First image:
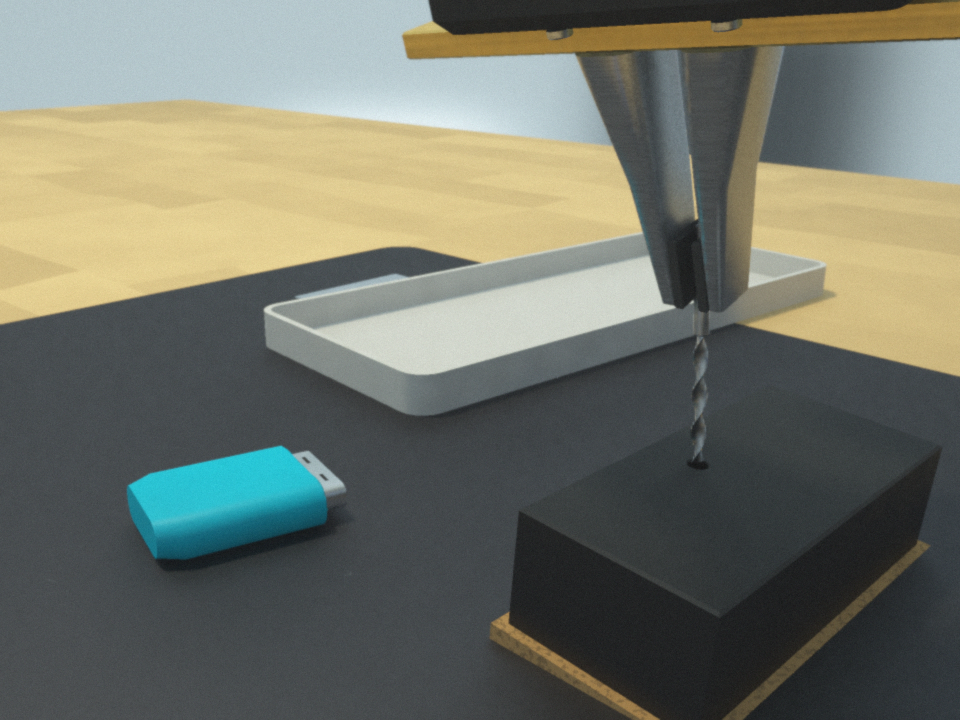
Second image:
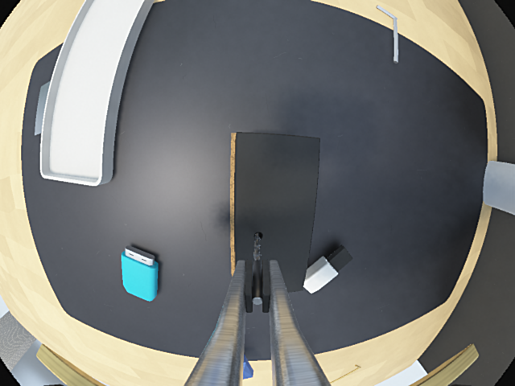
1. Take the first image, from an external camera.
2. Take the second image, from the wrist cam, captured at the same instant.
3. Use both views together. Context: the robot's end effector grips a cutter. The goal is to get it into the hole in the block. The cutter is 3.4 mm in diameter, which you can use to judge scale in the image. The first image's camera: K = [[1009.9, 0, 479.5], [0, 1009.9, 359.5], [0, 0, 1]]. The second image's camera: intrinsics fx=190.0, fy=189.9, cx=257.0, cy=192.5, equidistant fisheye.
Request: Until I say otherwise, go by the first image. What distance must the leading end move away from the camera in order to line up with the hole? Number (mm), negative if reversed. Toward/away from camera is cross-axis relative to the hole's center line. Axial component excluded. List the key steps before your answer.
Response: The first image: leading end at (697, 460), hole at (697, 464)
The second image: leading end at (257, 235), hole at (258, 236)
Let g be the gap along the axis, d the offset away from the first image's camera, and s the offset to the right in the first image
s ≈ -0.2 mm
In the first image it looks 0.7 mm out along the axis: 0.9 g + 0.44 d = 0.7
In the second image it looks -0.7 mm out along the axis: 0.43 g - 0.89 d - 0.14 s = -0.7
Solving: g = 0.3 mm, d = 1.0 mm
Answer: -1.0

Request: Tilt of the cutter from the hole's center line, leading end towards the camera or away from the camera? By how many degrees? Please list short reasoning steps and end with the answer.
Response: If it were straight, the cutter would be seen about 64° from end-on
It's seen about 68° from end-on
Its tail end leans 68 - 64 = 4° away from the camera, so its leading end points towards the camera
Answer: Towards, 4 deg
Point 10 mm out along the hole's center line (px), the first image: (704, 422)
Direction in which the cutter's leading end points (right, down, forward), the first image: [0.04, 0.96, 0.29]
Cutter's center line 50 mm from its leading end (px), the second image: (257, 299)
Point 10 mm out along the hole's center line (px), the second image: (261, 244)
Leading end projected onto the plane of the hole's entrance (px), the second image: (257, 234)
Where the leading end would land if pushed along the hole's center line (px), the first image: (697, 462)

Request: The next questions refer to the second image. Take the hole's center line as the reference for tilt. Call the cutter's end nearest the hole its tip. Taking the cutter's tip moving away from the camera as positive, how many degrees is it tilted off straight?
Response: 2°

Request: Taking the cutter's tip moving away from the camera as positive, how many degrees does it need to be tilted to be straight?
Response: -2°

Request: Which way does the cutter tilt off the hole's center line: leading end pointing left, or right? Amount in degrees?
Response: Right, 8 deg

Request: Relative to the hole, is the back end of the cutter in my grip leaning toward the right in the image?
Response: No

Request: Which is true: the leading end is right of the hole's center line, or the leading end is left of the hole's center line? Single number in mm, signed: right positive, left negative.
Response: -0.4
